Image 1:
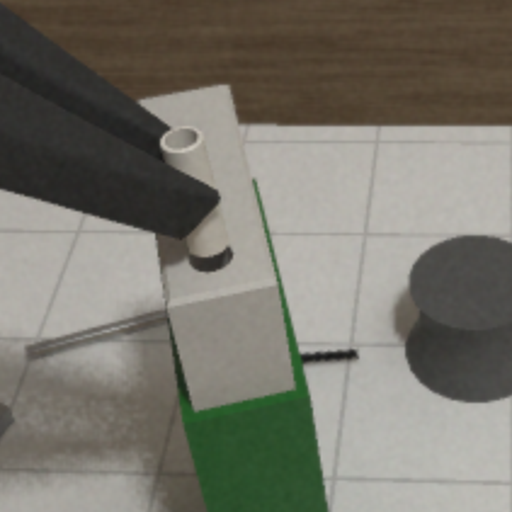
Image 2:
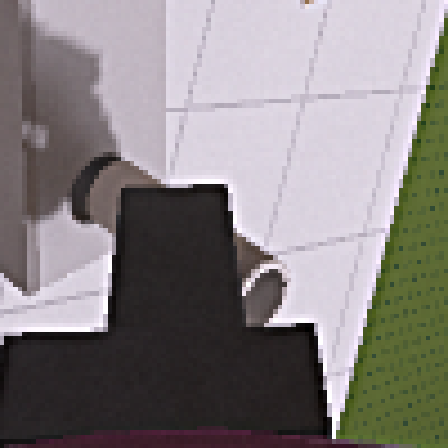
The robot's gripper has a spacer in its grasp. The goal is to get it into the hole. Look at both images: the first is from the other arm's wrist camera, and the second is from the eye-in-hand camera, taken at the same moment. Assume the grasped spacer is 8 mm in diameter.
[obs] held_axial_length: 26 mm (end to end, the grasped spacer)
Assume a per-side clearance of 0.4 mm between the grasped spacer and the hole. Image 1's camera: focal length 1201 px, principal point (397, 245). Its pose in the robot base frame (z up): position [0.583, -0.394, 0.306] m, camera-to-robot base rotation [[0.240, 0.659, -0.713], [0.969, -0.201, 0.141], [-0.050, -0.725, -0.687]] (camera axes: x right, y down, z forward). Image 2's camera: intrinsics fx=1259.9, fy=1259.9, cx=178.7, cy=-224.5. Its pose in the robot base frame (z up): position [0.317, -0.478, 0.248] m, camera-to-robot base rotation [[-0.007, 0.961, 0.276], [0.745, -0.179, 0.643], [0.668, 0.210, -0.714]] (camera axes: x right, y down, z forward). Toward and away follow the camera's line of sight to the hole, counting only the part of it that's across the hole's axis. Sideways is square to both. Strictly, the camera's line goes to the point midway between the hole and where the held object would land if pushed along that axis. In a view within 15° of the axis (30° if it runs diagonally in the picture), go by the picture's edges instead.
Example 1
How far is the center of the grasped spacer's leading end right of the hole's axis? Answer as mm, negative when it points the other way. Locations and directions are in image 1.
0.2

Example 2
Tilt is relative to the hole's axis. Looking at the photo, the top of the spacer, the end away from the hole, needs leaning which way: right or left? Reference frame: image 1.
right

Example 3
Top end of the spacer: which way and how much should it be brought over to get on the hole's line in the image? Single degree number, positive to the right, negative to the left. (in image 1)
2°

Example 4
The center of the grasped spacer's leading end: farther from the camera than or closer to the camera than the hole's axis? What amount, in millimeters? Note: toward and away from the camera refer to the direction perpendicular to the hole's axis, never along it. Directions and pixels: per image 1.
Farther, 0.8 mm

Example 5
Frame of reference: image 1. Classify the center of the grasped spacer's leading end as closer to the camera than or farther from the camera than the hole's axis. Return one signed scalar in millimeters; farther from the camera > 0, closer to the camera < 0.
0.8
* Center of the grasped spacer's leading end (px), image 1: (208, 243)
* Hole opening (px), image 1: (210, 256)
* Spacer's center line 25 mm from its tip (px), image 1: (182, 141)
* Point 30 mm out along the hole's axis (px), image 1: (184, 136)
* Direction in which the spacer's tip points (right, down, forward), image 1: [0.09, 0.74, 0.66]
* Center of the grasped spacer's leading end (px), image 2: (114, 192)
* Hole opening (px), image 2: (99, 189)
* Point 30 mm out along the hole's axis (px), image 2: (280, 318)
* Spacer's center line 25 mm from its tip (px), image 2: (260, 295)
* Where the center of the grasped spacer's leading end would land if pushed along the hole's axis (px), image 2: (100, 182)
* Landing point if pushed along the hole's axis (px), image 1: (210, 253)
